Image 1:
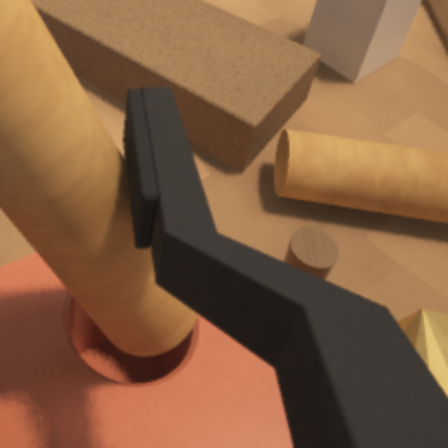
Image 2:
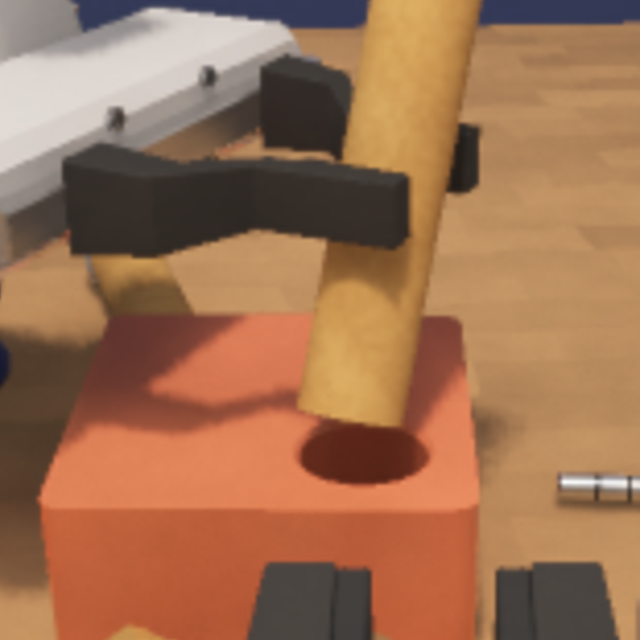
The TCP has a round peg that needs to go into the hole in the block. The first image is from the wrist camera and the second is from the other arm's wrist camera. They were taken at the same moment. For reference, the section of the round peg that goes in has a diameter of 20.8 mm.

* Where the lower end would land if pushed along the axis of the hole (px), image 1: [144, 324]
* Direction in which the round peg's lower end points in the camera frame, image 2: [-0.18, 0.98, 0.08]
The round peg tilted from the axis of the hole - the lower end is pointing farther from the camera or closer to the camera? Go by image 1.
Farther
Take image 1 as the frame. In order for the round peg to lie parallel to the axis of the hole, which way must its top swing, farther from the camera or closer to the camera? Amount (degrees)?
Farther, 7 degrees
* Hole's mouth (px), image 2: [363, 450]
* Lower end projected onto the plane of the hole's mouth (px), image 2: [349, 454]
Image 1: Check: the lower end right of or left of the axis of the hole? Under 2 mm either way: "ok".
Right
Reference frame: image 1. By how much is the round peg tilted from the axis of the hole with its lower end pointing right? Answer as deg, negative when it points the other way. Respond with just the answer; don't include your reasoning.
24
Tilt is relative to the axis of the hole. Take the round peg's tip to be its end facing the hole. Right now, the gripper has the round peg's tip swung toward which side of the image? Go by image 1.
Right
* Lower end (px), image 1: [148, 302]
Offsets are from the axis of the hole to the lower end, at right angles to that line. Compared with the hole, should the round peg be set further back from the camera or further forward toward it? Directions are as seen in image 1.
Further back
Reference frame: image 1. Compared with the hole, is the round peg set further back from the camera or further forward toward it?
Further forward
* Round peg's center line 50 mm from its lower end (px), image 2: [396, 162]
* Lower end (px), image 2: [349, 416]
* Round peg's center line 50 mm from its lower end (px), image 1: [38, 145]
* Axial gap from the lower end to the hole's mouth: 9 mm
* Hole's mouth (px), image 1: [130, 316]
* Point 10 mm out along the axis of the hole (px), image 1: [134, 290]
